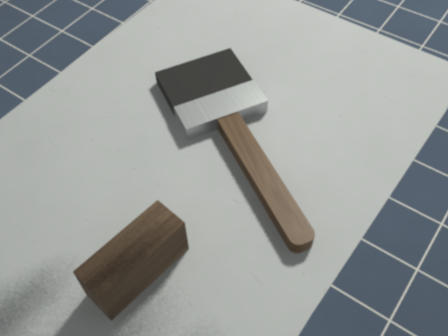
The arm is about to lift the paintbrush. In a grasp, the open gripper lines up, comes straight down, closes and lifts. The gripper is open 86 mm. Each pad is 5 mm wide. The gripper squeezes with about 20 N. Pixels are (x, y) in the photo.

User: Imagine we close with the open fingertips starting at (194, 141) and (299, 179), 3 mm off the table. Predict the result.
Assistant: A finger hits the paintbrush on the way in.
